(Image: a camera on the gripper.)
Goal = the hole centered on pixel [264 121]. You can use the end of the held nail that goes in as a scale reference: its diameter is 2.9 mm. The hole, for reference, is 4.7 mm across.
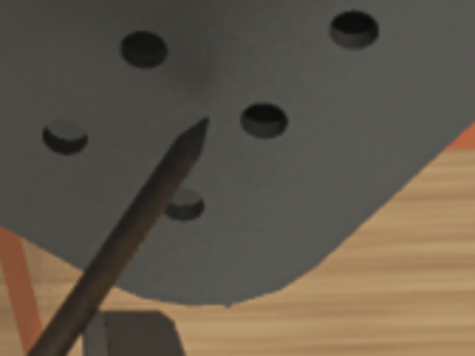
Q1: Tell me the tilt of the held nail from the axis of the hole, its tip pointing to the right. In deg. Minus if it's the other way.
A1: 24

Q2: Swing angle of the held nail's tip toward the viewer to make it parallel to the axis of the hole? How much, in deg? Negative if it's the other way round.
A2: -4

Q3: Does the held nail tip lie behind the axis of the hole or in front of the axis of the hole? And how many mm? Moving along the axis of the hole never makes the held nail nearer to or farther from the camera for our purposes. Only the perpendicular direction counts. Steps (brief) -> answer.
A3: Tip at (207, 117), hole at (264, 121)
Gap along the axis ≈ 1.6 mm
Pushed straight in, it lands at (208, 107)
Its miss has a component of 10.4 px toward the viewer
Scale that way ≈ 7.81 px/mm
Offset = 10.4 / 7.81 = 1.3 mm
Final answer: 1.3 mm in front
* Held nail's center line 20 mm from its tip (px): (109, 263)
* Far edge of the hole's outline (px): (263, 139)
